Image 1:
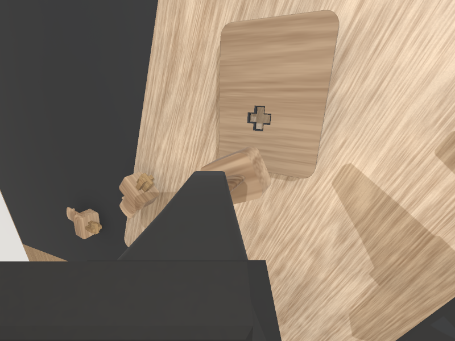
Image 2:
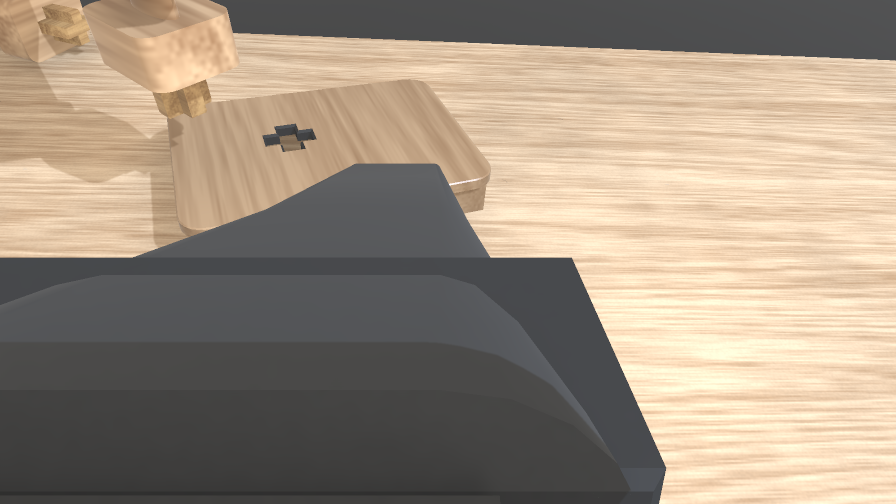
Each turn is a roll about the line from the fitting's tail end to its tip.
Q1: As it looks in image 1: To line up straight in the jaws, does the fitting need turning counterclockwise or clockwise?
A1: Clockwise
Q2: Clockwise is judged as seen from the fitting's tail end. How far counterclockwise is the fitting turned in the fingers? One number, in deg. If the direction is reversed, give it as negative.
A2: 29
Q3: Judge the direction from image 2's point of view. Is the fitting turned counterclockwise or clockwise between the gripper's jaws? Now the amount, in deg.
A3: 29° counterclockwise
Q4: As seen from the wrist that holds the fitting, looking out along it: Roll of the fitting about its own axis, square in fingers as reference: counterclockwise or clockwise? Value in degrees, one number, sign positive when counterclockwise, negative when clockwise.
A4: 29
